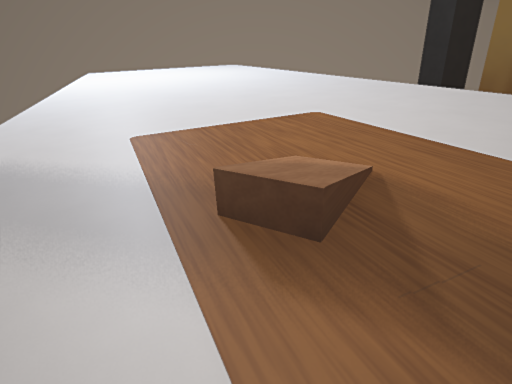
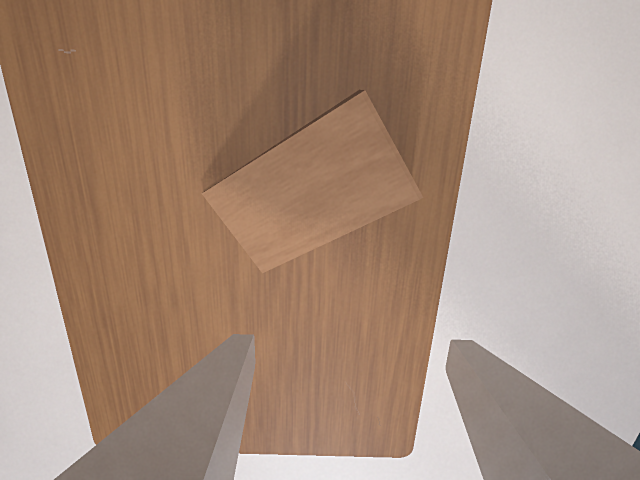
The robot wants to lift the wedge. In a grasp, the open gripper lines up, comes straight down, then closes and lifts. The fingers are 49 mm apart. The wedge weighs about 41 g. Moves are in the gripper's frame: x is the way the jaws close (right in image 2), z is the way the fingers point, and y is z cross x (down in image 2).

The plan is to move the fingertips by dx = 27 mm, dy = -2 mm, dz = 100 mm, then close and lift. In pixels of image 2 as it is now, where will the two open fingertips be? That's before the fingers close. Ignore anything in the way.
(340, 217) and (439, 220)

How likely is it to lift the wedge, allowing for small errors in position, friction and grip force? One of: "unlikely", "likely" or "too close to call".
unlikely

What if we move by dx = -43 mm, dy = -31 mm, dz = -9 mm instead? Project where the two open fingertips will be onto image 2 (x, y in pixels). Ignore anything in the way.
(26, 243) and (274, 250)

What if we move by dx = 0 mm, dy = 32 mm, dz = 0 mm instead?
(258, 441) and (429, 445)
